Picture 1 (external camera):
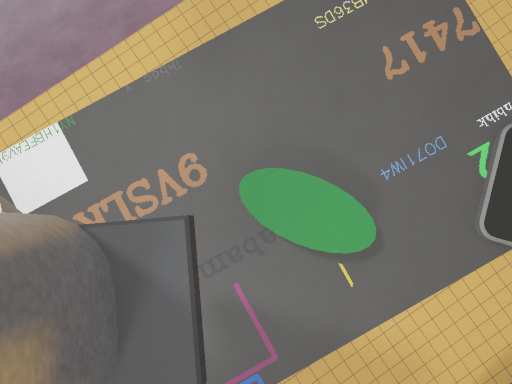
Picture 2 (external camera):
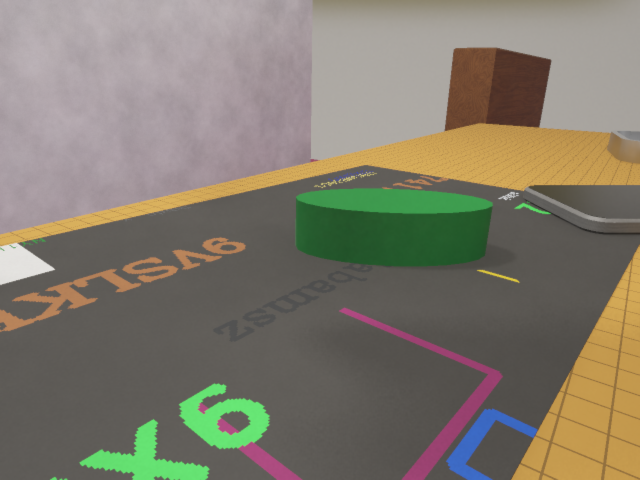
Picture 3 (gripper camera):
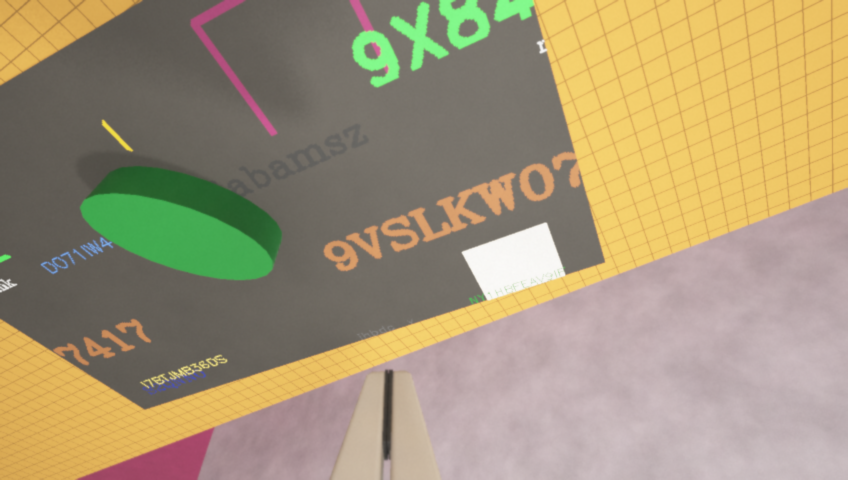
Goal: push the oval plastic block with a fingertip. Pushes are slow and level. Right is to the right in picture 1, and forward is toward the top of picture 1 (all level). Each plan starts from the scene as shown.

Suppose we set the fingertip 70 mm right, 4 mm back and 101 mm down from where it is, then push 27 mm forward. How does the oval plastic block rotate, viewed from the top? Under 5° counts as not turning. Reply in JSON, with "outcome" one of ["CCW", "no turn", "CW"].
{"outcome": "CW"}

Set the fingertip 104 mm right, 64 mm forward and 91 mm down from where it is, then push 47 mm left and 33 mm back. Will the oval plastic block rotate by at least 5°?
Yes

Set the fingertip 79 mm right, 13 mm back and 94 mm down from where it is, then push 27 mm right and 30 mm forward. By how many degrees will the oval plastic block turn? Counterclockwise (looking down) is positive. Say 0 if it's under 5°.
36

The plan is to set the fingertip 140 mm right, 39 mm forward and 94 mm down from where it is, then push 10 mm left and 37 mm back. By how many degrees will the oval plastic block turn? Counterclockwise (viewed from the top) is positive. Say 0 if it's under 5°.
-22

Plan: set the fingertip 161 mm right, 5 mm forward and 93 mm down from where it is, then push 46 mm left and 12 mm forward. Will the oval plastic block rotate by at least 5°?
No.

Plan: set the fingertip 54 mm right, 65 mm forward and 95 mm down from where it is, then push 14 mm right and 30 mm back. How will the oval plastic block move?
It slides, and turns counterclockwise by about 10° (seen from above).

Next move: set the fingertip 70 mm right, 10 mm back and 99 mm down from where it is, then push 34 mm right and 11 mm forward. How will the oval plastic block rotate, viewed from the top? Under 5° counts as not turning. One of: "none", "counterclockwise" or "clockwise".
counterclockwise

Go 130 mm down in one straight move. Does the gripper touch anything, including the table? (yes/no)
yes

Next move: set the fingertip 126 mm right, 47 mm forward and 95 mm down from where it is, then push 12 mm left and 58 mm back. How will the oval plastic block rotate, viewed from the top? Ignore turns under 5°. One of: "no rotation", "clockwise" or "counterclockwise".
clockwise

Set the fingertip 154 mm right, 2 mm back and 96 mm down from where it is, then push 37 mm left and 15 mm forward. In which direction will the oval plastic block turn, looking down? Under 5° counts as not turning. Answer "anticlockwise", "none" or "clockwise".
none

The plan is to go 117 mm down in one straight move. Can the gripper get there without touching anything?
No
